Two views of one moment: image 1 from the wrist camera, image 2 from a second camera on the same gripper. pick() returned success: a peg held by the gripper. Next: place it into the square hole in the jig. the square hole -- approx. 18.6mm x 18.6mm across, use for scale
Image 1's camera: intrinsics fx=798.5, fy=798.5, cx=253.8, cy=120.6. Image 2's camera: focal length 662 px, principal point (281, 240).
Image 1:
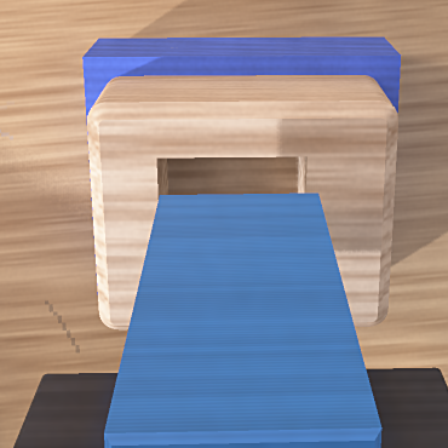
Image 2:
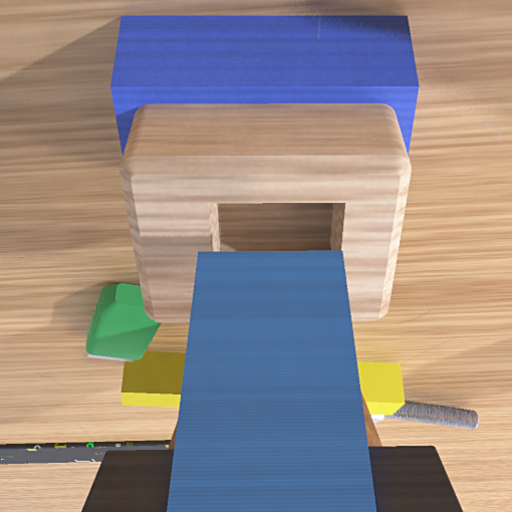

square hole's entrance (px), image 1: (232, 226)
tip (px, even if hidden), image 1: (239, 263)
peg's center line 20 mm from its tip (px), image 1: (241, 364)
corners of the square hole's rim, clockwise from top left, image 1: (156, 157), (306, 156), (304, 291), (161, 292)
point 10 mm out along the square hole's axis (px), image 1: (232, 262)
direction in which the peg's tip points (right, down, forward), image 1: [-0.02, -0.29, 0.96]
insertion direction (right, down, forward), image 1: [-0.02, -0.29, 0.96]
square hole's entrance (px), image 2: (276, 254)
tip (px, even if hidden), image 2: (270, 298)
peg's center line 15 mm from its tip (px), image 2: (271, 392)
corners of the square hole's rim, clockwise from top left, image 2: (207, 203), (345, 202), (337, 299), (215, 300)
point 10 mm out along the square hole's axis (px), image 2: (277, 304)
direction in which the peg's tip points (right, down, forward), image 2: [-0.02, -0.65, 0.76]
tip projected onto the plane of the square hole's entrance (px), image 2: (270, 251)
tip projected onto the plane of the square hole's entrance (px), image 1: (239, 229)

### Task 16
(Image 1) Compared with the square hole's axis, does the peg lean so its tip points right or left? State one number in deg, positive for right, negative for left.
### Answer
-0.3

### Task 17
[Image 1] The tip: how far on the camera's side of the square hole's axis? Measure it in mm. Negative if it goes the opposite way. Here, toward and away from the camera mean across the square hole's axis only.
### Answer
0

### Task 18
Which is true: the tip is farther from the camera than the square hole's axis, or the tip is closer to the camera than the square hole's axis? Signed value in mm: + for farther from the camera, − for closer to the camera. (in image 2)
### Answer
-1

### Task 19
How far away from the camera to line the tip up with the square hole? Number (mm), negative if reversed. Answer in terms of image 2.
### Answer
1
